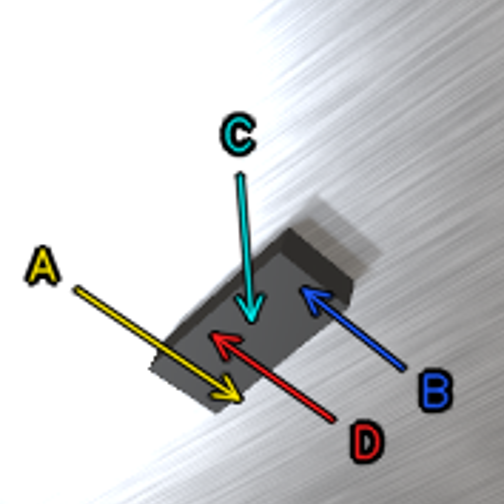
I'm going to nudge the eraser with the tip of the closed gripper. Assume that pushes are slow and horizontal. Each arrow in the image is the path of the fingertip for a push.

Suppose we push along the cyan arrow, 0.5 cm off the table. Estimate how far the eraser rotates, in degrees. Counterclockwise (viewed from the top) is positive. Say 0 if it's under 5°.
-39
